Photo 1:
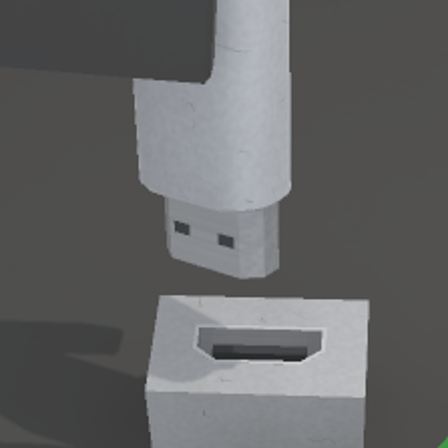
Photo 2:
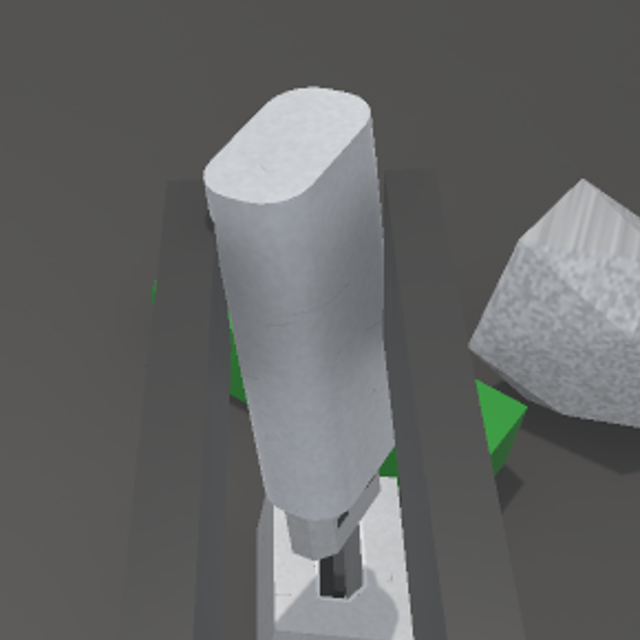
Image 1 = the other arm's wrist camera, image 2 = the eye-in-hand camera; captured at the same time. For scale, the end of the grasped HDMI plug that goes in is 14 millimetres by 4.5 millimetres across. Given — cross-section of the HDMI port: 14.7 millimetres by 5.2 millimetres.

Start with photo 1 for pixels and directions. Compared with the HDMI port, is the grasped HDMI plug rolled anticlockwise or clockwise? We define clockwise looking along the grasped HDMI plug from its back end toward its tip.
clockwise
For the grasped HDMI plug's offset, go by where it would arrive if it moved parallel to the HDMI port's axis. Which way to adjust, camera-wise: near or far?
Near.
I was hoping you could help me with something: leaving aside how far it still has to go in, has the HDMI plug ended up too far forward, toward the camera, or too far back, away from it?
back
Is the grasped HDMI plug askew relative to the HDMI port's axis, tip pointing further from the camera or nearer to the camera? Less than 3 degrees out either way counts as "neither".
nearer
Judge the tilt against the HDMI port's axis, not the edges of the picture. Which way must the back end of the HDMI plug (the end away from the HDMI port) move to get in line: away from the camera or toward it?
Toward it
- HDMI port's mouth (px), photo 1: (259, 344)
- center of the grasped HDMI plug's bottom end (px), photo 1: (217, 262)
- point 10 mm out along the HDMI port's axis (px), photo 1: (256, 282)
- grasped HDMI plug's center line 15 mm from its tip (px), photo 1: (212, 135)
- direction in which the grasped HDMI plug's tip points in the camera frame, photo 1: [0.03, 0.82, 0.57]
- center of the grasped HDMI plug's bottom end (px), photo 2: (342, 516)
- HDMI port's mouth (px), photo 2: (339, 549)
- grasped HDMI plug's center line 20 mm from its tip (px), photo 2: (323, 387)
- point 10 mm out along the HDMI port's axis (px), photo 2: (356, 493)
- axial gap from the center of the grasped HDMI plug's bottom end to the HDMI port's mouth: 11.0 mm
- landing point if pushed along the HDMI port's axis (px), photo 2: (323, 578)
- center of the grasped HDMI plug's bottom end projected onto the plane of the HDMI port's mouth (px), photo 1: (222, 330)
